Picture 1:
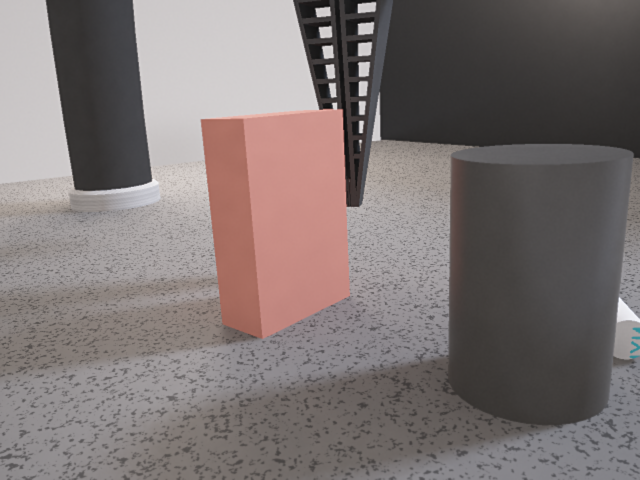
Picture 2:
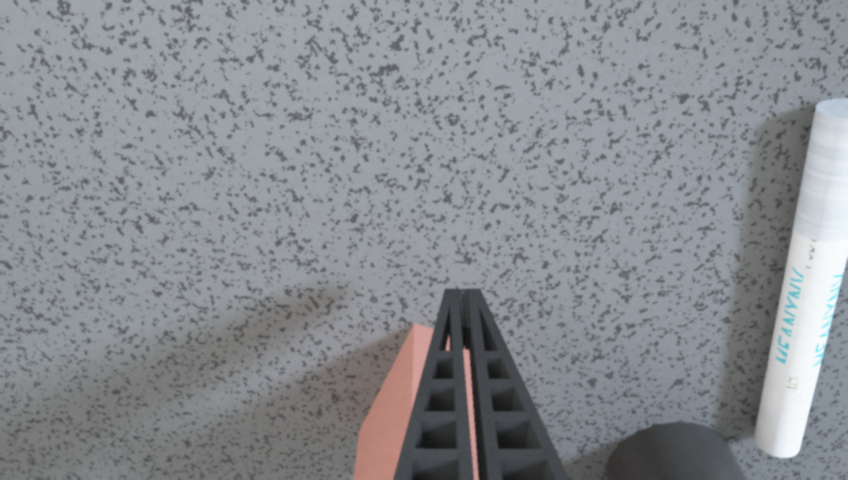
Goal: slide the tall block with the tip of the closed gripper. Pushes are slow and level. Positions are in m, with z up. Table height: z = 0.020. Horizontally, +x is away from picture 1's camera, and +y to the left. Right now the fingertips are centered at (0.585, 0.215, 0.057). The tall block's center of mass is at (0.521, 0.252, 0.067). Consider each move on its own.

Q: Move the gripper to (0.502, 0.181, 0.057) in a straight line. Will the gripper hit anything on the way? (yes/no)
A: no

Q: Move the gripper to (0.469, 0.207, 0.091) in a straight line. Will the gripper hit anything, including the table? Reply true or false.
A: true

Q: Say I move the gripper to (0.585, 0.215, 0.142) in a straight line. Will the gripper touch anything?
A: No.

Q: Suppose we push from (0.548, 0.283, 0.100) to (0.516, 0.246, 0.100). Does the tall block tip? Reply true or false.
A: true
